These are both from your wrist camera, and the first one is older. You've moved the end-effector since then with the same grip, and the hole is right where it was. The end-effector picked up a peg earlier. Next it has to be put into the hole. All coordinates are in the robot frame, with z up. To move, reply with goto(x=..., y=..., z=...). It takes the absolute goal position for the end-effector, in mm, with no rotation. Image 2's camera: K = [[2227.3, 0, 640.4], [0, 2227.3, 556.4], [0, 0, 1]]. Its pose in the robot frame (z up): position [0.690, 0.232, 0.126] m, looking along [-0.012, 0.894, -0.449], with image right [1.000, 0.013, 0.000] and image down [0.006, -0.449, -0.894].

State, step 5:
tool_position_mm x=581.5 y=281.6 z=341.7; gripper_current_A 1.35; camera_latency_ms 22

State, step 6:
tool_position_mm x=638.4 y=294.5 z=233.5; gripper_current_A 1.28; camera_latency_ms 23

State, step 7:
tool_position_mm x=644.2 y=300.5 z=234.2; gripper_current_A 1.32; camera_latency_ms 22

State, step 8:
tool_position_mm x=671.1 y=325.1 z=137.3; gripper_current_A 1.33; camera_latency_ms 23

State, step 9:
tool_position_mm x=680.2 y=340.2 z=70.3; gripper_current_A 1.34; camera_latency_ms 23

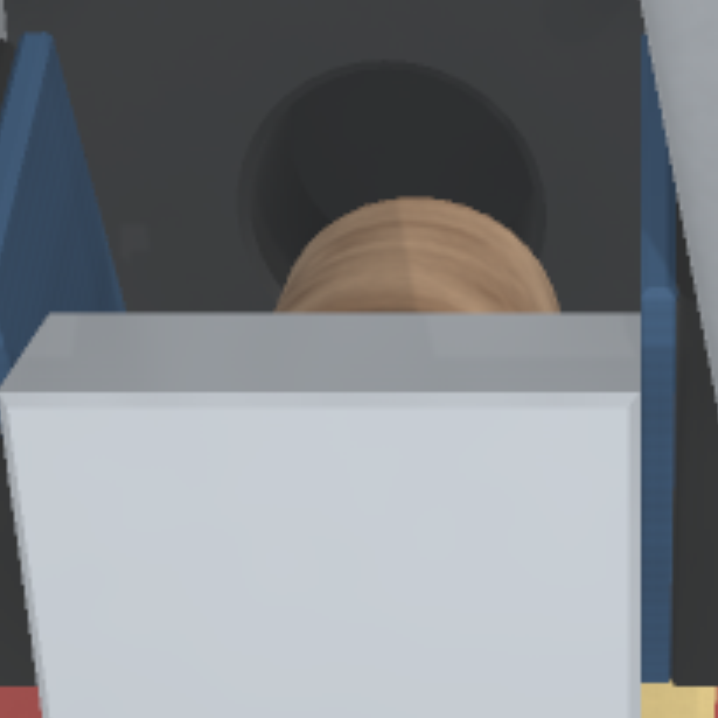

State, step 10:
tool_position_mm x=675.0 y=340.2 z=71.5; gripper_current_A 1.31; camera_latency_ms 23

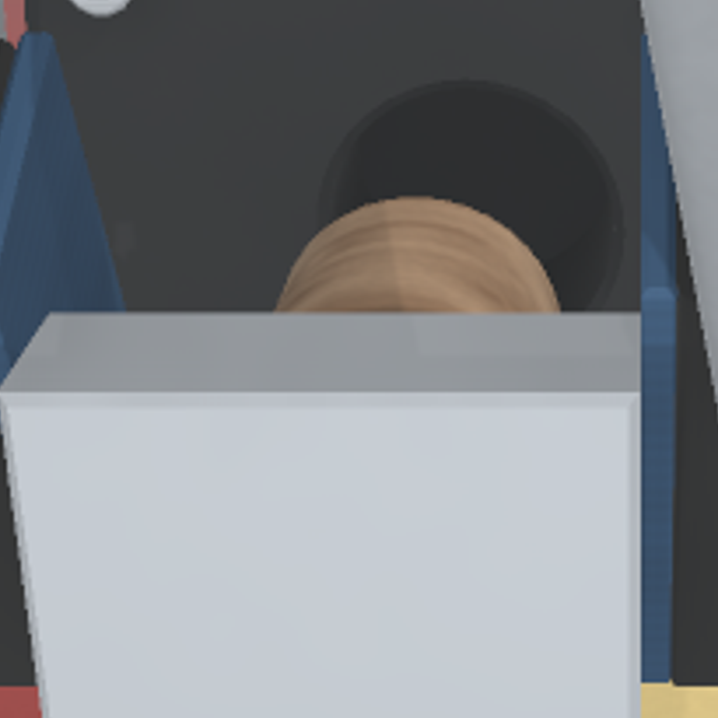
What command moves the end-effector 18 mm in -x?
goto(x=657.0, y=340.2, z=71.5)
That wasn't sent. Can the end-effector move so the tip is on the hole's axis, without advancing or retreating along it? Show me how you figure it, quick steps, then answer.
Now at x=675.0 y=340.2 z=71.5
Move by x=2.3 y=0.0 z=2.4
x: 675.0 + 2.3 = 677.3
y: 340.2 + 0.0 = 340.2
z: 71.5 + 2.4 = 73.9
Answer: goto(x=677.3, y=340.2, z=73.9)
